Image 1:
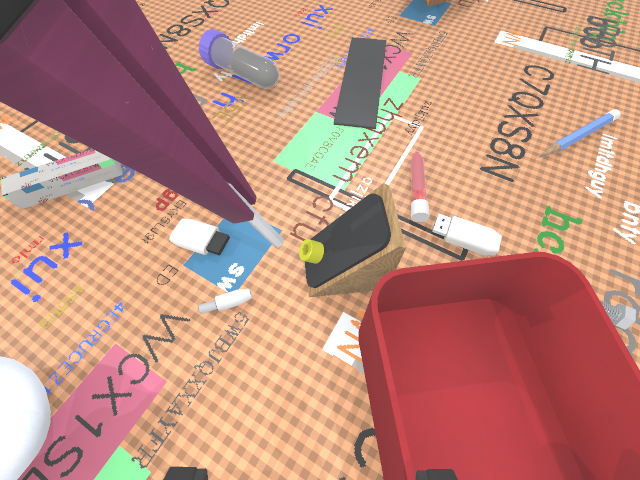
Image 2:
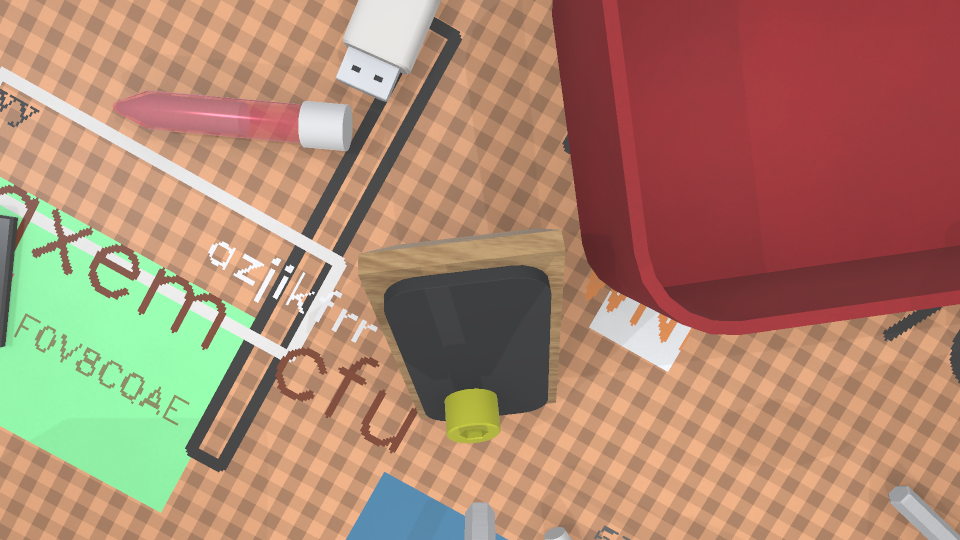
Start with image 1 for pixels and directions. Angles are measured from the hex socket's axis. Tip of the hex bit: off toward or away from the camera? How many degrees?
Away, 26°

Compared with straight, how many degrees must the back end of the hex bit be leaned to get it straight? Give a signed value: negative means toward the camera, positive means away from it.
+26°

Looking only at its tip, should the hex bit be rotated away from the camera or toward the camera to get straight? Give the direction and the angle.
Toward the camera, 26°

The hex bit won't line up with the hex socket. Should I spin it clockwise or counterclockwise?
Spin it 6° counterclockwise.

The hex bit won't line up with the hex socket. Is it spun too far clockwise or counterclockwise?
It's spun 6° too far clockwise.

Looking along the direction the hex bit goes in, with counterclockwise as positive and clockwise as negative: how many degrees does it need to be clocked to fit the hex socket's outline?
6°

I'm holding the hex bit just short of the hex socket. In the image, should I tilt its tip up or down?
Up
